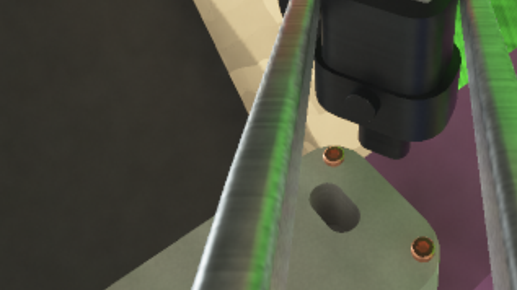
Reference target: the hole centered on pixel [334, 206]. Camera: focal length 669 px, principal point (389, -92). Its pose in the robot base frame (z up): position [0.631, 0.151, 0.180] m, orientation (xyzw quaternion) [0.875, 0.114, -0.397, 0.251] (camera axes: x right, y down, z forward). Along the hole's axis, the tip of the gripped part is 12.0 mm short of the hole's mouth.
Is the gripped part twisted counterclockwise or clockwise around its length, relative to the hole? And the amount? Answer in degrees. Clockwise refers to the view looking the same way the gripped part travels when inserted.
25 degrees counterclockwise
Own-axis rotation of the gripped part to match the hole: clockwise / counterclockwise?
Clockwise
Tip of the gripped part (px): (383, 144)
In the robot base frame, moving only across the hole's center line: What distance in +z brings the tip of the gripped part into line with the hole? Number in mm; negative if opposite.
13.6
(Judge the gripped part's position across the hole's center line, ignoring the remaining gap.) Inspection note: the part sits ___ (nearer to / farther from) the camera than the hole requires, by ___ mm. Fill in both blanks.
Farther from, 6.9 mm
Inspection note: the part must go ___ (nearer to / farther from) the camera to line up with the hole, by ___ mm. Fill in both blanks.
Nearer to, 6.9 mm
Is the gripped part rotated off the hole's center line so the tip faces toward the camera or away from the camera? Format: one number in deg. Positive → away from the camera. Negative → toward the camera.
-1
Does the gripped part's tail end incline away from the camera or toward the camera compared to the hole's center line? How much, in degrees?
1 degree away
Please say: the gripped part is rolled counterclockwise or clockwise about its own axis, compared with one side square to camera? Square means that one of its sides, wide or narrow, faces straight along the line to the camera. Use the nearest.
Clockwise
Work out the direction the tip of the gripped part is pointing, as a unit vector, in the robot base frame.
[-0.01, -1.00, 0.03]
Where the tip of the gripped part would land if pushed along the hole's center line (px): (384, 177)
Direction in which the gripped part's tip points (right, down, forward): [-0.03, 0.86, 0.52]
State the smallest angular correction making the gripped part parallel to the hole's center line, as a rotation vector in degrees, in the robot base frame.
[2, 0, 0]
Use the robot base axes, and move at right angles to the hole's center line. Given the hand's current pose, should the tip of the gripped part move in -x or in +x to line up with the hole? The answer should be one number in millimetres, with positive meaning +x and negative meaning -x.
-1.7
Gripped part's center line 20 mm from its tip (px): (386, 81)
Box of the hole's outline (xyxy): [309, 183, 360, 232]
